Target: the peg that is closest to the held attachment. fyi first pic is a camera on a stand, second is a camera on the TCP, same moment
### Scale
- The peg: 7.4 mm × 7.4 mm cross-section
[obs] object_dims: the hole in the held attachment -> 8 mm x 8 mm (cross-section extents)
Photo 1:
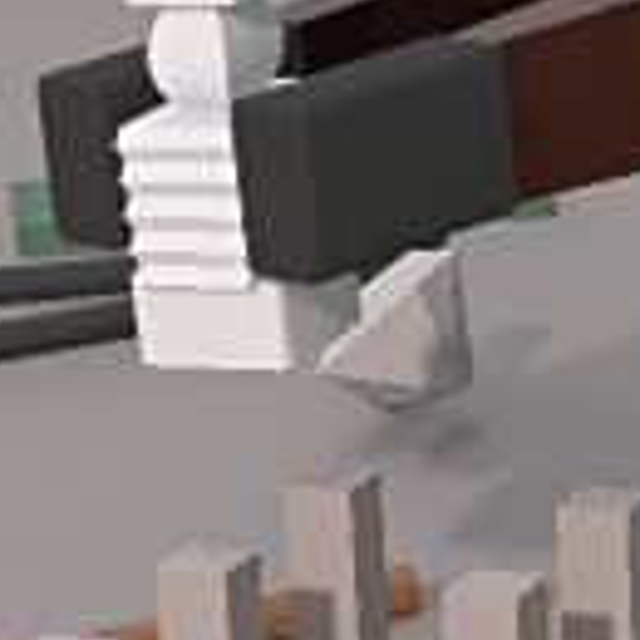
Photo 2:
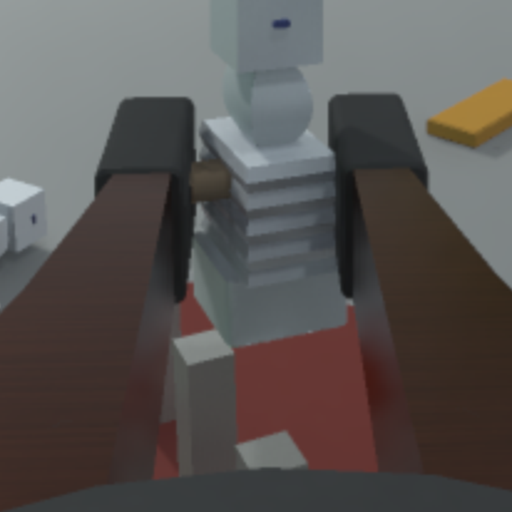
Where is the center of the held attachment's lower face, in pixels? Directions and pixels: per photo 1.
(253, 344)
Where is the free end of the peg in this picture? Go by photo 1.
(332, 478)
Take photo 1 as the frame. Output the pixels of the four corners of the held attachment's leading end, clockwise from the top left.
(138, 367), (220, 316), (367, 321), (289, 373)
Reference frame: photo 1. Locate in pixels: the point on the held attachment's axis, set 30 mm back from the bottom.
(216, 49)
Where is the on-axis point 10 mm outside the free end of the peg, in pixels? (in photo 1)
(326, 383)
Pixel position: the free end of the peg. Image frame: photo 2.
(271, 454)
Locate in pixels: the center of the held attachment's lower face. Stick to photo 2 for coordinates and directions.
(268, 309)
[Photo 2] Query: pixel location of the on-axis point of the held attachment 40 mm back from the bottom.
(265, 24)
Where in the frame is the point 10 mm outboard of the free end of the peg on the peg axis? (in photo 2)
(269, 388)
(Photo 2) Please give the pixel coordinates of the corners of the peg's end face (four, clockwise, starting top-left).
(235, 445), (286, 430), (307, 463), (255, 478)
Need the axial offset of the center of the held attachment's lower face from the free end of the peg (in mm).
16 mm
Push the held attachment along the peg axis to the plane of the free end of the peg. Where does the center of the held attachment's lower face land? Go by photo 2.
(271, 410)
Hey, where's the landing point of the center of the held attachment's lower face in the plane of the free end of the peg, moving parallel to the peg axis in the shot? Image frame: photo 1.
(263, 499)
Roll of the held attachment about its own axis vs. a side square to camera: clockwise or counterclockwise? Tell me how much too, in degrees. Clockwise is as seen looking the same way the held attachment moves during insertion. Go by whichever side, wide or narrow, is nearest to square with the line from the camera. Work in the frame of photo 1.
clockwise, 30°
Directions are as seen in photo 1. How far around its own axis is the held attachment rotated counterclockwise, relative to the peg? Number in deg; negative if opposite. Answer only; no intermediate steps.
-2
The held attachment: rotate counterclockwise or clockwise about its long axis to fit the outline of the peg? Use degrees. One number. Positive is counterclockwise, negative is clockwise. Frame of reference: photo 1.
2
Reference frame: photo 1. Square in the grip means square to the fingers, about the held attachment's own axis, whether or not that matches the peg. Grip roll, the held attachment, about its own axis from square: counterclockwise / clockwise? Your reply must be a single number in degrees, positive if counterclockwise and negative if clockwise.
19
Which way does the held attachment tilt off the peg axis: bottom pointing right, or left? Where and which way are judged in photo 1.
right
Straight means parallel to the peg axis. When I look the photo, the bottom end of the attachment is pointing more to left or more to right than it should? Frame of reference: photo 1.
right
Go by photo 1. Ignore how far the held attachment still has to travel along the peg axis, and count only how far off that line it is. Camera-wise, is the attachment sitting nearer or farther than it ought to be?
nearer
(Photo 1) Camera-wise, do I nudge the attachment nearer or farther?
farther
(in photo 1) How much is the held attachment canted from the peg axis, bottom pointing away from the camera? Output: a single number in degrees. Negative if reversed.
2
